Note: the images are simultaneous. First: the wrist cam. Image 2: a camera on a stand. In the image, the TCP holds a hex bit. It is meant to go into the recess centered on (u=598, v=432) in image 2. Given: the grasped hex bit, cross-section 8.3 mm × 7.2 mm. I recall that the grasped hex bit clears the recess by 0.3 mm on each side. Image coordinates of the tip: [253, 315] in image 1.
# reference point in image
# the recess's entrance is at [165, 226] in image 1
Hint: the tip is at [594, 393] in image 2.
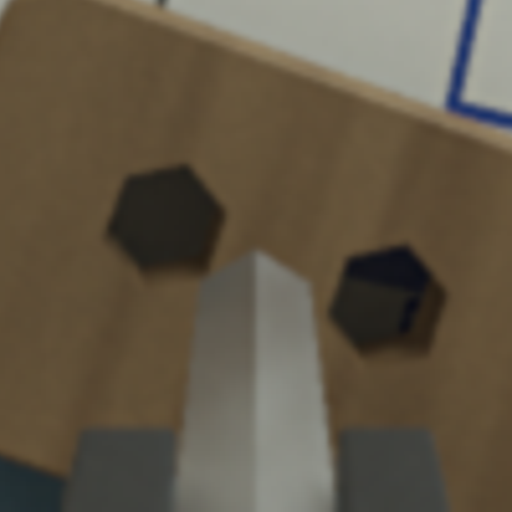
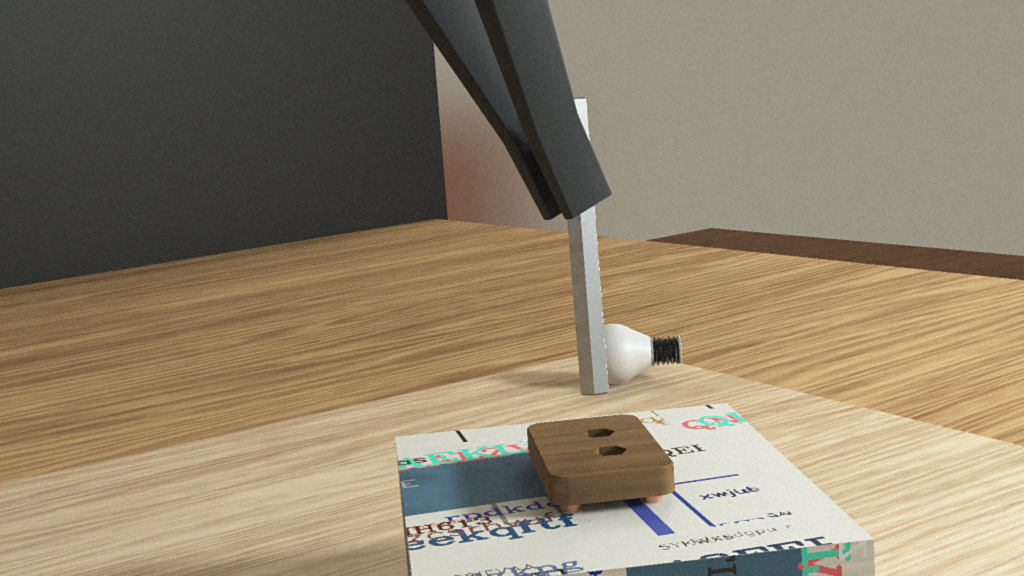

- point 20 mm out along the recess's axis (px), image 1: [183, 293]
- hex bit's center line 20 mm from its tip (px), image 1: [254, 388]
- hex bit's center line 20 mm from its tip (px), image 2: [589, 316]
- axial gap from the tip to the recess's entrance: 12.4 mm
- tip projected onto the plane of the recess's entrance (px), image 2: [597, 439]
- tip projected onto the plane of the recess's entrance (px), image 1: [237, 272]
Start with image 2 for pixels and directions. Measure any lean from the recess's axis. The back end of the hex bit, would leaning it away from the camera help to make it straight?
No
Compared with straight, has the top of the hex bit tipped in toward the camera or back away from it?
It has tipped 6 degrees back away from the camera.
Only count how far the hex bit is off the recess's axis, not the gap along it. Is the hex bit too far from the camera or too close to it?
Too close to the camera, by 6.0 mm.
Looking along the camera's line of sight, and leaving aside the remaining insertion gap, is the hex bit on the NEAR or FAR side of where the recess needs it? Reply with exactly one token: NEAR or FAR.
NEAR
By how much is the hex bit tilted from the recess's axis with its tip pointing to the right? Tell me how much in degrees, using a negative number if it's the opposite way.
1
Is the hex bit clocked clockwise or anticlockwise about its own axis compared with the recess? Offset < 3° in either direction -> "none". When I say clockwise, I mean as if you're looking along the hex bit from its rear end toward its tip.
anticlockwise
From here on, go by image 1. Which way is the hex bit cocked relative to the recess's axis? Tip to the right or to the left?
right
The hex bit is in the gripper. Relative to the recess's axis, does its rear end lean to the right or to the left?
left
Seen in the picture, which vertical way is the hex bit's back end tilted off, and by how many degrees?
Up, 2°
